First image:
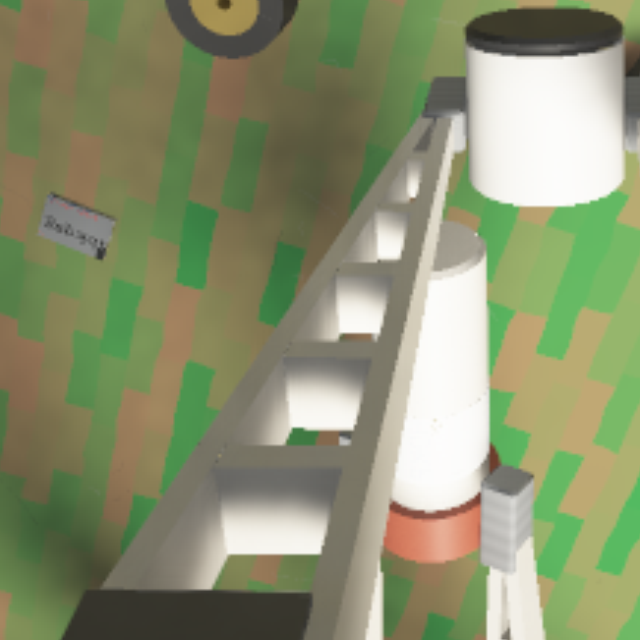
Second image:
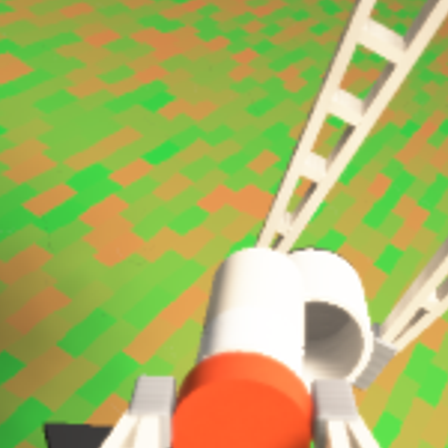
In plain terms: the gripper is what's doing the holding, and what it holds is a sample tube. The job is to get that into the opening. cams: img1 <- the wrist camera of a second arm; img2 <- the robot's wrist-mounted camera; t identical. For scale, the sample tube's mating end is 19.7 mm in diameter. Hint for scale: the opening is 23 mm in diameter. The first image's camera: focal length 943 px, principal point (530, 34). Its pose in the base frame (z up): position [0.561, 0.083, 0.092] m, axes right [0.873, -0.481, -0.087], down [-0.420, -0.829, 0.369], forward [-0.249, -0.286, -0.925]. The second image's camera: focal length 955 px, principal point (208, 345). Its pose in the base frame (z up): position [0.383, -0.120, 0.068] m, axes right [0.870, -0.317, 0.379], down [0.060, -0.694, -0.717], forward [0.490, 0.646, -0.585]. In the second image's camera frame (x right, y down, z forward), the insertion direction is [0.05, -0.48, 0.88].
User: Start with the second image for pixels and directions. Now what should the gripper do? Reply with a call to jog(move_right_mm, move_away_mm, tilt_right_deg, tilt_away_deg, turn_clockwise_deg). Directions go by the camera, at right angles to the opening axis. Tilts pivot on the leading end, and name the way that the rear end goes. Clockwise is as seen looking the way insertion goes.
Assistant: jog(11.8, 18.9, 3, -3, 0)
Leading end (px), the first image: (427, 244)
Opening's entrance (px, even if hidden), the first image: (546, 177)
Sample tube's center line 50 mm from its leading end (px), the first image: (436, 491)
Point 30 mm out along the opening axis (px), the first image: (549, 333)
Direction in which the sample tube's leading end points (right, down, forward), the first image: [0.00, -0.96, -0.29]
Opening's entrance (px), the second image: (313, 345)
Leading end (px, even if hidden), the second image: (258, 287)
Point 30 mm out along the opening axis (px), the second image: (320, 416)
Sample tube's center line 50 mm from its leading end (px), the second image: (242, 424)
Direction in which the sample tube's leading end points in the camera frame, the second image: [0.10, -0.52, 0.85]
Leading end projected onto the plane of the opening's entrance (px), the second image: (258, 272)
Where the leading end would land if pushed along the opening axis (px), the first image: (424, 200)
